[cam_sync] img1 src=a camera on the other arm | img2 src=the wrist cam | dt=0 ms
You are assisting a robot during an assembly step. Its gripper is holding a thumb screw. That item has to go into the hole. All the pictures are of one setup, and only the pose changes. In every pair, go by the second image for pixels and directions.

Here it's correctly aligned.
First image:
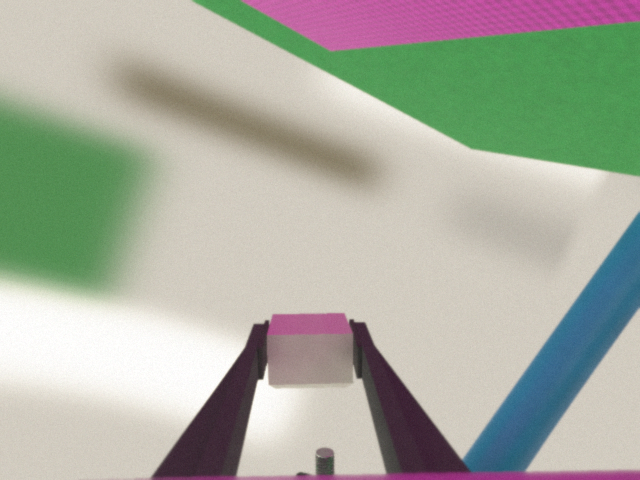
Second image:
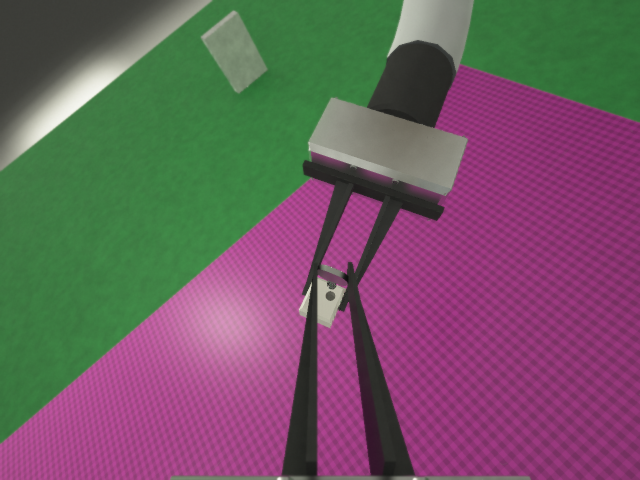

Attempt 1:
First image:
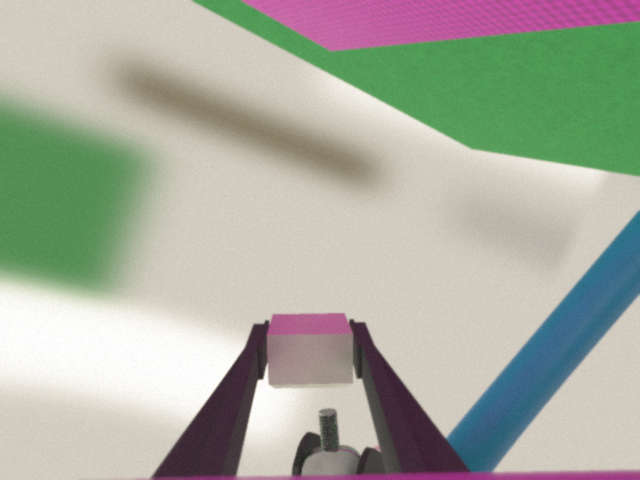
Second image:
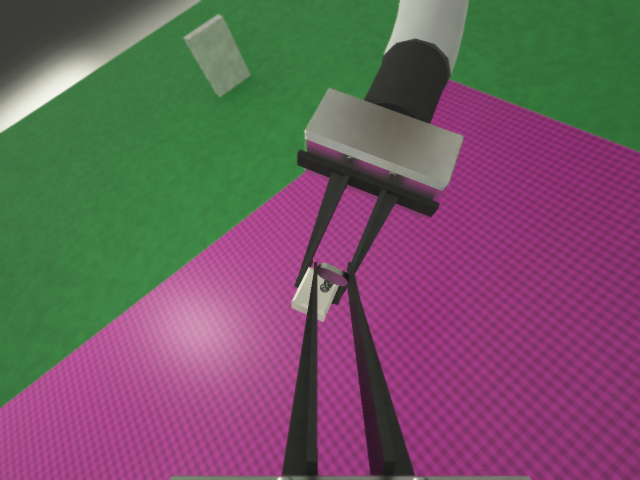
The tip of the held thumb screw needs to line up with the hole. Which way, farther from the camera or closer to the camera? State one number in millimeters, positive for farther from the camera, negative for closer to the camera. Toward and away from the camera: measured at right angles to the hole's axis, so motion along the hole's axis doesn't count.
3.3

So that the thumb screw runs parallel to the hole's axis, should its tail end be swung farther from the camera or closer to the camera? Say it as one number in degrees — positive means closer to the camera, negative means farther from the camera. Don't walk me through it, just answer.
3
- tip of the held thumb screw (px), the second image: [326, 286]
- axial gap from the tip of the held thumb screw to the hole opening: 11.6 mm

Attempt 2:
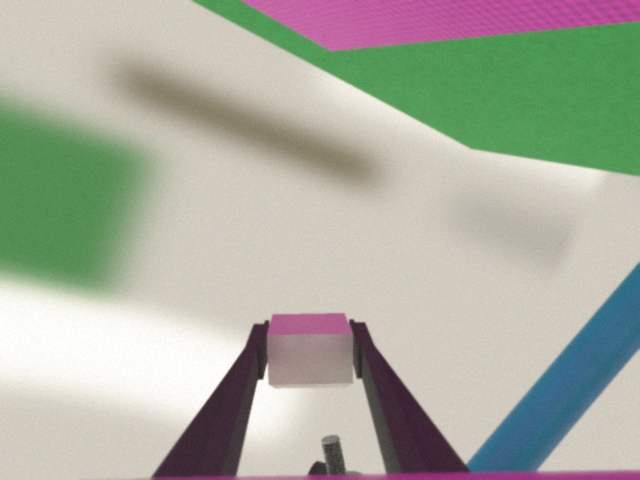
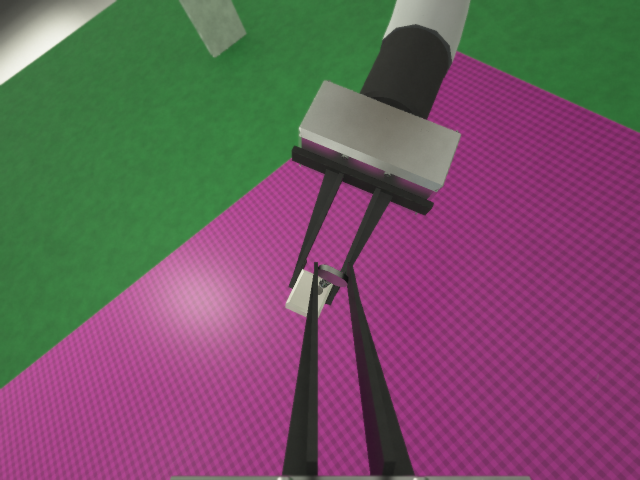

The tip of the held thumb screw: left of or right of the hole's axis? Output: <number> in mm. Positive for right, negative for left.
1.6

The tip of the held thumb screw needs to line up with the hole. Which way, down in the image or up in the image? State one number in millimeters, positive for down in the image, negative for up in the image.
-0.4

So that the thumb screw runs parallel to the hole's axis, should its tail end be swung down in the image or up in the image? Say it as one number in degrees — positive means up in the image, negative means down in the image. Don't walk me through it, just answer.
0
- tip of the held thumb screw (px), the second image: [323, 283]
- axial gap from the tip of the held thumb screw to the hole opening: 18.7 mm

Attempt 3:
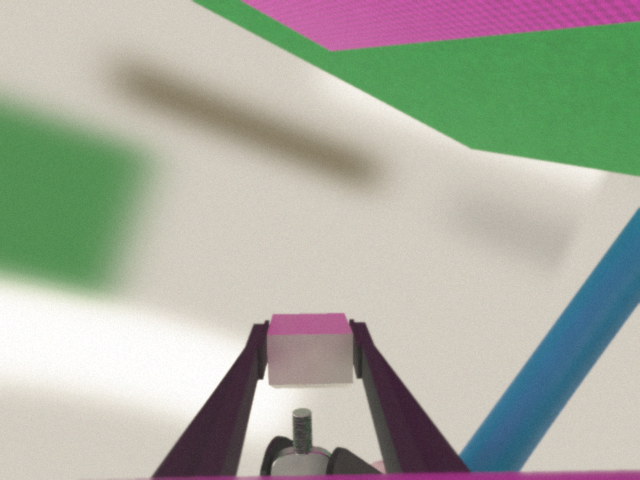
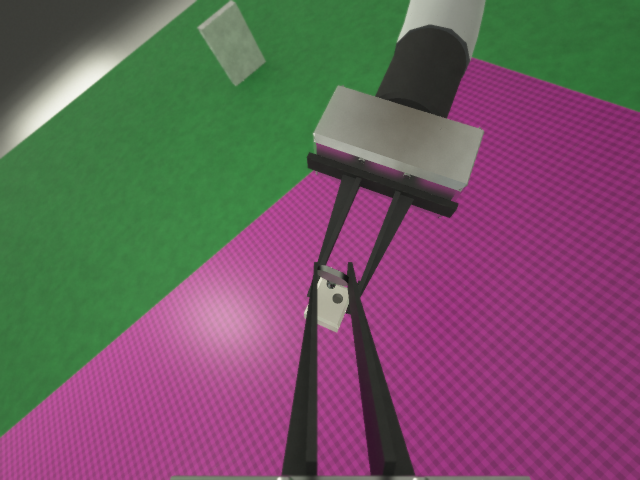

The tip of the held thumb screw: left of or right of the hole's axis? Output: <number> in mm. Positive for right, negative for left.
-5.7

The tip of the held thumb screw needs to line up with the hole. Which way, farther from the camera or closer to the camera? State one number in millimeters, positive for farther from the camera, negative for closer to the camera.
-5.6

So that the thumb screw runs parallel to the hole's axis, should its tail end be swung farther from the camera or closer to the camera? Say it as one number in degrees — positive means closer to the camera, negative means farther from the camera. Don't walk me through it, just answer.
-1
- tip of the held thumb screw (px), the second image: [331, 284]
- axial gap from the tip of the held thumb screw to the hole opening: 8.5 mm
